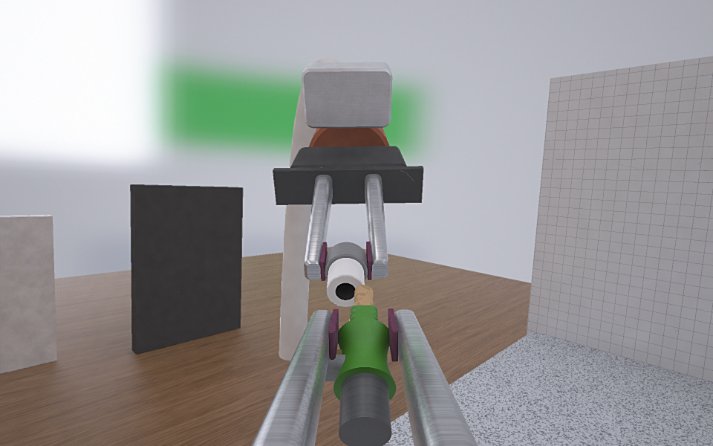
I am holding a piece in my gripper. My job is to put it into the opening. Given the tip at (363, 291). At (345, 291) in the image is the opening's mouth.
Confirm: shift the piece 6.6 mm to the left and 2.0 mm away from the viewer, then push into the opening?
No. Swing the piece's rear end 5° toward the viewer, pivoting on its tip. Then make that move, and push it straight in.
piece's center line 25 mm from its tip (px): (364, 344)
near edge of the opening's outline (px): (345, 282)
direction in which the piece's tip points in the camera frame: [0.01, -0.49, 0.87]
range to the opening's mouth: 14.9 cm
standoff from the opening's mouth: 3.2 mm
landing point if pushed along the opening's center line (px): (363, 286)
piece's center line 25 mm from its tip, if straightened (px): (365, 338)
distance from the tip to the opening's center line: 6.9 mm
